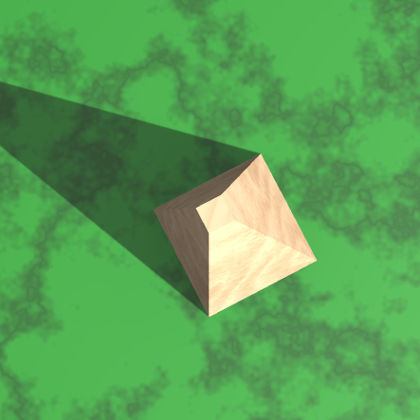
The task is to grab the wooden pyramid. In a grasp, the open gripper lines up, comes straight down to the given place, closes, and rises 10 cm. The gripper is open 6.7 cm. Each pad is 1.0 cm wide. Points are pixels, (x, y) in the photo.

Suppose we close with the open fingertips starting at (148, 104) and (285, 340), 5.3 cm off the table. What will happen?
It's held firmly, and lifts cleanly.
